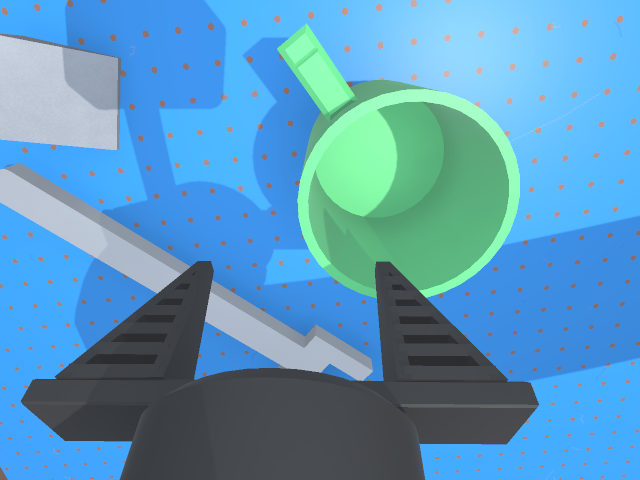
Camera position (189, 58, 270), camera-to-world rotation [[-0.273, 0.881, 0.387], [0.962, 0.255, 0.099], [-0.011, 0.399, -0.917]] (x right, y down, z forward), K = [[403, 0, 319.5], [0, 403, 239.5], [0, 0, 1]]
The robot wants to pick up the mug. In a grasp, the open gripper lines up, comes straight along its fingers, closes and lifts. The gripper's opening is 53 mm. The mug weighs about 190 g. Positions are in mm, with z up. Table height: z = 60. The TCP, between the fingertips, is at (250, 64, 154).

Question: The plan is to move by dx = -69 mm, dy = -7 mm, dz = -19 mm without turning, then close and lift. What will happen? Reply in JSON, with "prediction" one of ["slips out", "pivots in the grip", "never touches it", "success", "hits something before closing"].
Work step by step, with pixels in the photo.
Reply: Open fingertips: (244, 35) and (420, 34)
Their height above the table: 74 mm
Way in: clear.
Between the pads: nothing. They close 4 mm short of it.
Answer: {"prediction": "never touches it"}

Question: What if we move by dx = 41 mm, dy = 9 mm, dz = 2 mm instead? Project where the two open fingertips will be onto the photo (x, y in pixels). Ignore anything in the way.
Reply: (217, 372) and (363, 372)

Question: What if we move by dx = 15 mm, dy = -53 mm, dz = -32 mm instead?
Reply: (96, 228) and (228, 228)

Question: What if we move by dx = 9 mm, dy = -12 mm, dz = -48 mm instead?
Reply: (209, 226) and (330, 226)

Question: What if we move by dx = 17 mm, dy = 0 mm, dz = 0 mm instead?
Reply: (204, 307) and (359, 308)
